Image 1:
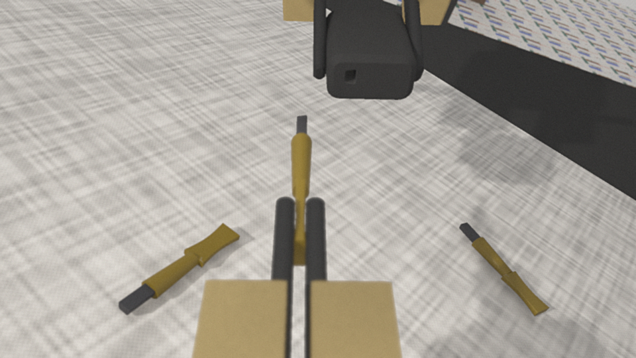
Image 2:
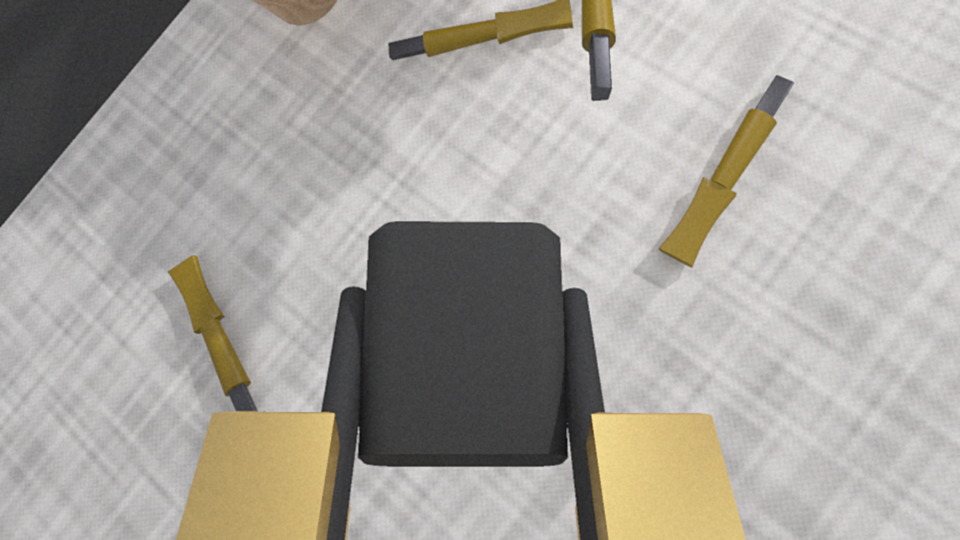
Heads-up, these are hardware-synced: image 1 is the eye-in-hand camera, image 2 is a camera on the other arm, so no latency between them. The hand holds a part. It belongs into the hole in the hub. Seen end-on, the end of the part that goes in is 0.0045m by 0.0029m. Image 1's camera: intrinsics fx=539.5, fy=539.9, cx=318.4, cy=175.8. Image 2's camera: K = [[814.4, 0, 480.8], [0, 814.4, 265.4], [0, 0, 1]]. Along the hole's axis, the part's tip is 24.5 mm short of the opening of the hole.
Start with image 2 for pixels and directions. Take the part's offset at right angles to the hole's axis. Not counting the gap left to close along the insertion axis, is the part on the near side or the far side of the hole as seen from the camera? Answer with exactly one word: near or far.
far
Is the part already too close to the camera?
No
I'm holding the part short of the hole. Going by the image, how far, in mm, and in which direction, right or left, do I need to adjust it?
15 mm, left
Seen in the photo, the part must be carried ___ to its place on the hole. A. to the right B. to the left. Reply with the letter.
B
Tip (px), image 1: [301, 121]
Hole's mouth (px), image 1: [350, 76]
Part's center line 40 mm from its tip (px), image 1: [300, 225]
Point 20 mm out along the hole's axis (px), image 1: [354, 113]
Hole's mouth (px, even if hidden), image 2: [510, 234]
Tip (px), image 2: [601, 94]
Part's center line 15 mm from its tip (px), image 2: [597, 16]
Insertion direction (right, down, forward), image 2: [0.00, 0.94, -0.34]
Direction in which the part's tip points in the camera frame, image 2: [0.00, 0.94, -0.34]
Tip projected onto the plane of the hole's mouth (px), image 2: [609, 235]
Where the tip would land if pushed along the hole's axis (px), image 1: [302, 75]
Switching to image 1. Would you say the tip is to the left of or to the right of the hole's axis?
Left
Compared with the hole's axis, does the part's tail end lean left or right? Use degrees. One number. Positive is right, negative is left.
-0.1
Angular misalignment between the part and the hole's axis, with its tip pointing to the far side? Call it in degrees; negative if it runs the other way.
0.0
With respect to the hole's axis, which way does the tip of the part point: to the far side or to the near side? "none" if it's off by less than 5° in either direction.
none
